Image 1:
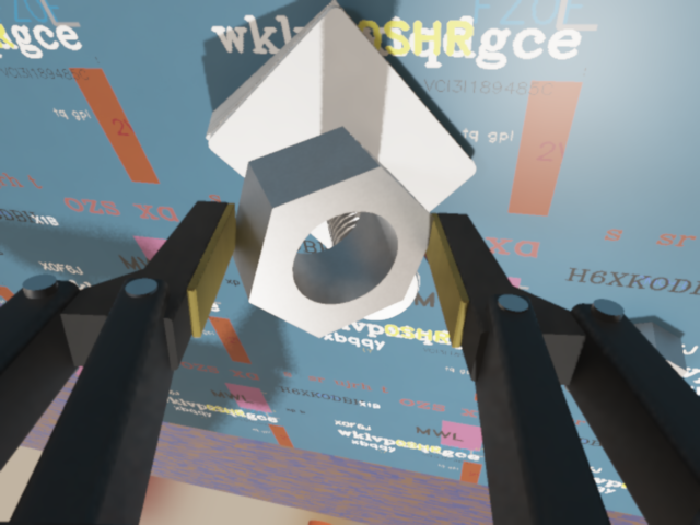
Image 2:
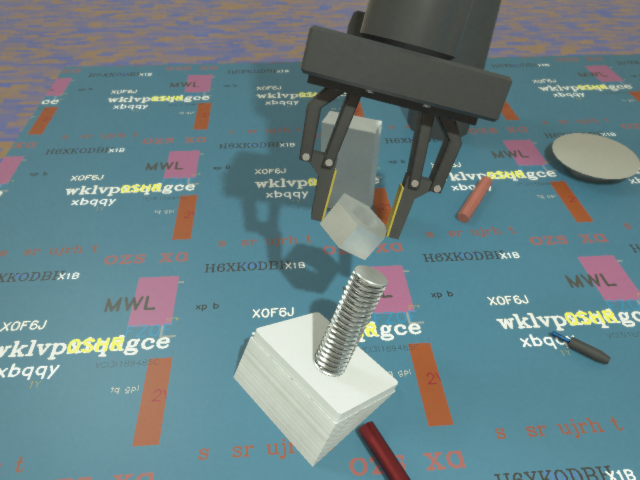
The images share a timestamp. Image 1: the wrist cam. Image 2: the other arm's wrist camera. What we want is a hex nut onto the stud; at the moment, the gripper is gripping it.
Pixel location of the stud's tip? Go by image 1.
(380,289)
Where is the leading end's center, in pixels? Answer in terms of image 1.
(316,212)
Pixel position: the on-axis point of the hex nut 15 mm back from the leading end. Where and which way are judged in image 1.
(337,246)
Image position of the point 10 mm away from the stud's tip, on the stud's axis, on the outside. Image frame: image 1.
(386,311)
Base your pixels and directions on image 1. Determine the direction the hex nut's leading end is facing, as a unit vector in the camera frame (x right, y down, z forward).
[-0.37, -0.58, 0.73]
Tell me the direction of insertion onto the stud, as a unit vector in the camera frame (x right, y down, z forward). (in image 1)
[-0.12, -0.53, 0.84]
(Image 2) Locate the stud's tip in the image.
(371,274)
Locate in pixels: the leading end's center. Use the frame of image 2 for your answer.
(345,236)
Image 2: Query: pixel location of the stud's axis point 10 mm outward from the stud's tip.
(377,261)
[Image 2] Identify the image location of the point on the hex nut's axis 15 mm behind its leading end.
(358,221)
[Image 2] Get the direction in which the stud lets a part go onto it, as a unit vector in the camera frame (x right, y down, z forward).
[-0.35, 0.86, 0.37]
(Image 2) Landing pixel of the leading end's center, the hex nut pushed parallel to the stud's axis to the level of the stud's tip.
(341,245)
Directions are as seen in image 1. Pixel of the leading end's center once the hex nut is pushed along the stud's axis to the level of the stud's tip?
(314,199)
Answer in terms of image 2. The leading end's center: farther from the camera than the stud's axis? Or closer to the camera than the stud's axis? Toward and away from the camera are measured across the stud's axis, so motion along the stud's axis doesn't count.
farther
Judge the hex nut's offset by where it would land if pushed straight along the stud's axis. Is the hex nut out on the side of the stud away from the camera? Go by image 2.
Yes
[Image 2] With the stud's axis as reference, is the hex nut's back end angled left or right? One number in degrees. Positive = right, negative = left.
16
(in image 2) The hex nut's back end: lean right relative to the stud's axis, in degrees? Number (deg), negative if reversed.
16
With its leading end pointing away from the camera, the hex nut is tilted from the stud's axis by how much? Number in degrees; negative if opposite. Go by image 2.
1
